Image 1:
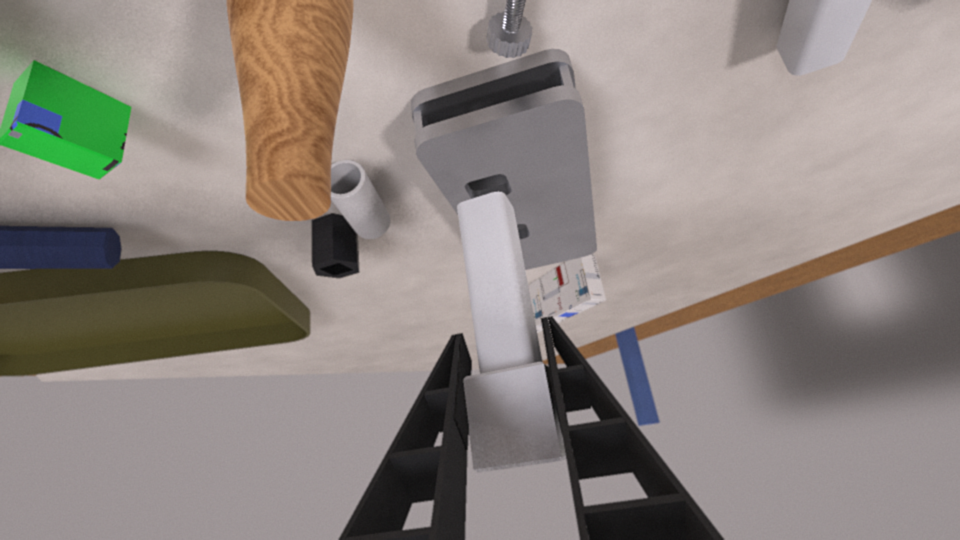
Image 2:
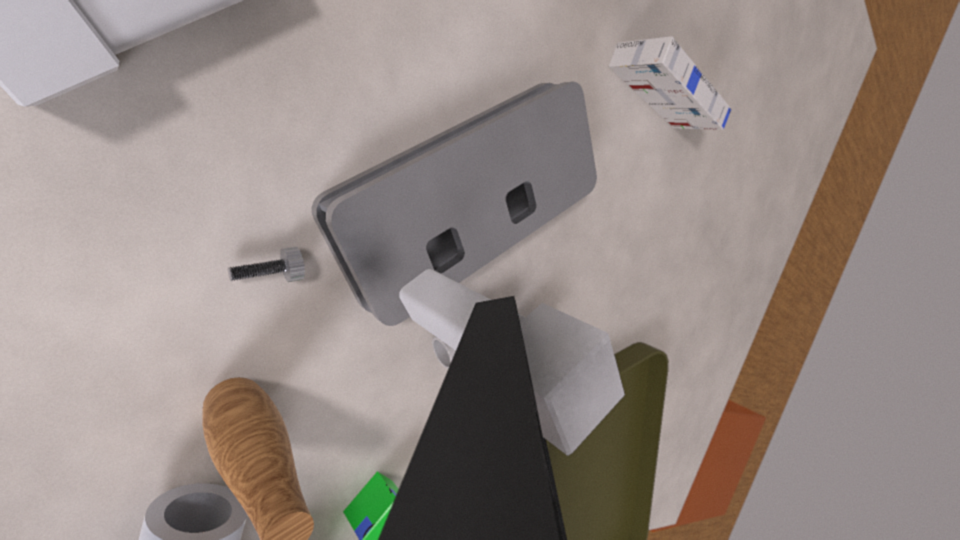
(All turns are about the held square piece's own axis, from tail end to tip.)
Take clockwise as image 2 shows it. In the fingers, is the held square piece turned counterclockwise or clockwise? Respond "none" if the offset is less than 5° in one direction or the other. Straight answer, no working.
counterclockwise
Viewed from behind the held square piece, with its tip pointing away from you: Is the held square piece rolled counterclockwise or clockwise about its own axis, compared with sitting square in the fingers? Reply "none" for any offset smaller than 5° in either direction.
counterclockwise
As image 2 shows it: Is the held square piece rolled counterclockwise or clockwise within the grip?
counterclockwise
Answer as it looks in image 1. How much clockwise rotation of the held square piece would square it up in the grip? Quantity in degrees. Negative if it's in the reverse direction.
8
